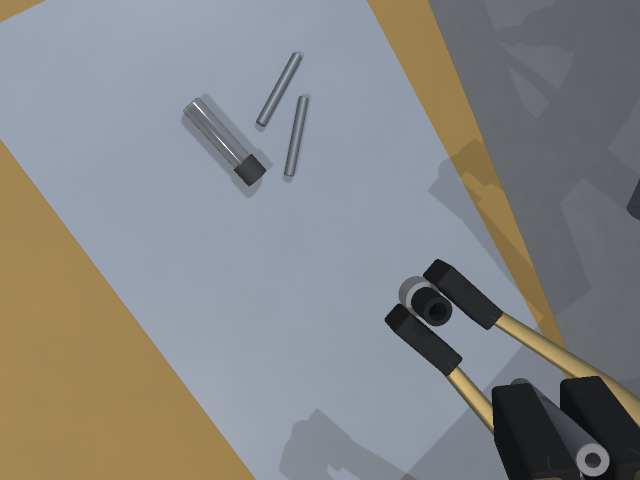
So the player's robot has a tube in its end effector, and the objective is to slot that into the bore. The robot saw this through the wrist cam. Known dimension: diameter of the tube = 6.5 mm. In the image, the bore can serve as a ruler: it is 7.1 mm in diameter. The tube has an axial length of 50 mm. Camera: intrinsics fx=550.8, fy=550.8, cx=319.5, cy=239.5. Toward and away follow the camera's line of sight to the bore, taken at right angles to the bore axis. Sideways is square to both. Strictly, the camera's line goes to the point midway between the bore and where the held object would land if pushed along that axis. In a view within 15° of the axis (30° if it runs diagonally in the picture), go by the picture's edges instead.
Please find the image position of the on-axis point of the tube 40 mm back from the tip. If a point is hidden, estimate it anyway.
(573, 441)
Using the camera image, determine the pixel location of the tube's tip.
(520, 389)
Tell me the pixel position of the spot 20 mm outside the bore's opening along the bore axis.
(463, 332)
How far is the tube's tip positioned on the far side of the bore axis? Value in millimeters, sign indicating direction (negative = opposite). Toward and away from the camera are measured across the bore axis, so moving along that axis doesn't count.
6.2
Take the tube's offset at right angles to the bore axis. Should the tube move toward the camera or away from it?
toward
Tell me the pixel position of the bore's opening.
(438, 311)
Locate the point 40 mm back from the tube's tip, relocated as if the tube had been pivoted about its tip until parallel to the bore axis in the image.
(624, 477)
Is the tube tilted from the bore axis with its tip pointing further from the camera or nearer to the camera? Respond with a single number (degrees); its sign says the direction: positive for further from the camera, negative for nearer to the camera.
20.9
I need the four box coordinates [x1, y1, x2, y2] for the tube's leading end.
[509, 377, 532, 400]
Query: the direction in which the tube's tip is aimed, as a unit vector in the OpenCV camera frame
[0.08, -0.01, 1.00]
